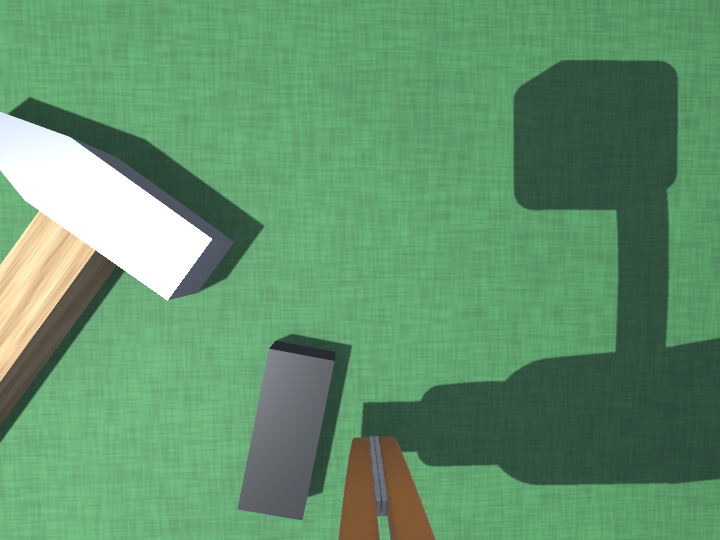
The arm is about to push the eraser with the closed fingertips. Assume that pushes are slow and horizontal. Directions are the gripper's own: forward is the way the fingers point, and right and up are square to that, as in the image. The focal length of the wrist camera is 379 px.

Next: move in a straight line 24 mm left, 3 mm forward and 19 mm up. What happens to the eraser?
It slides, and turns counterclockwise by about 30° (seen from above).

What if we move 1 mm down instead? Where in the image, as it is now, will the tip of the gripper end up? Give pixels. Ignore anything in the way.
[373, 445]
